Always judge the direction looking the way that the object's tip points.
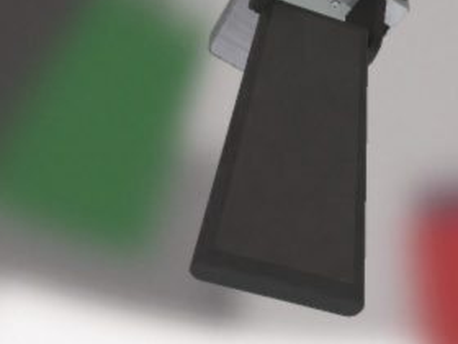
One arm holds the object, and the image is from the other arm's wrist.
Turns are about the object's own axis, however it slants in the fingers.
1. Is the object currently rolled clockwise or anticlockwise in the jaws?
clockwise

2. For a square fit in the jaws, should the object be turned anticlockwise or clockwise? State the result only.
anticlockwise
